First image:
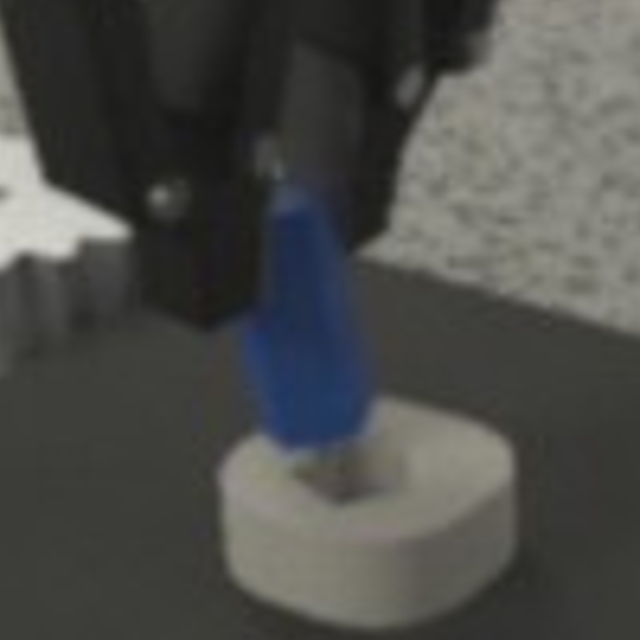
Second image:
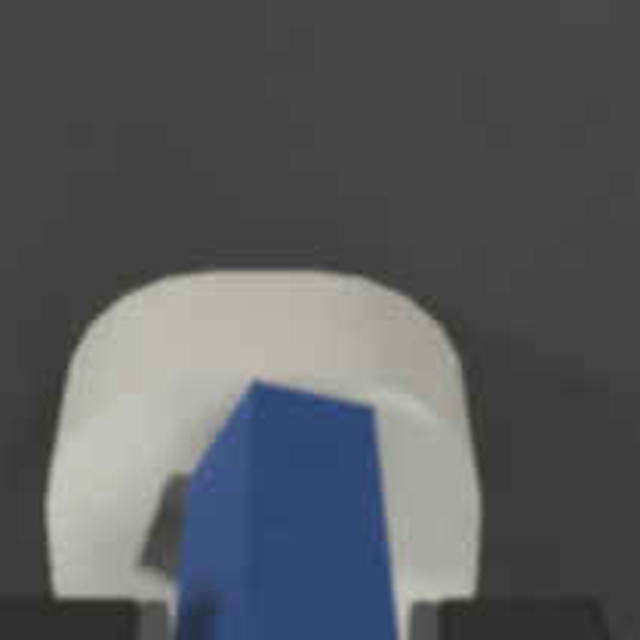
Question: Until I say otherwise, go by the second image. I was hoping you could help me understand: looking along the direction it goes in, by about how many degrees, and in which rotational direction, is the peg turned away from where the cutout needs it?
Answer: 13.3° clockwise
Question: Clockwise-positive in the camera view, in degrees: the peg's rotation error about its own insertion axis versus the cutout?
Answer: 13.3°
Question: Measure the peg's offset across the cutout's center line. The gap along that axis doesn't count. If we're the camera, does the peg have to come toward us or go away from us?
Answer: away from us
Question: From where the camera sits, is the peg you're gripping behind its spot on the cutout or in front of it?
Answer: In front
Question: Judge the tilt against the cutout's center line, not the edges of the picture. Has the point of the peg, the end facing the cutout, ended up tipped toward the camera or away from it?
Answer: Away from it
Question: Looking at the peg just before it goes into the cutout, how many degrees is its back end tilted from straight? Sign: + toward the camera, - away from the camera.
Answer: +12.3°
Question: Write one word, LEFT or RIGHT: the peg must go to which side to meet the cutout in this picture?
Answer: LEFT
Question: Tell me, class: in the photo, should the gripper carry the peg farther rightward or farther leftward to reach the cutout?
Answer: It should carry it farther leftward.
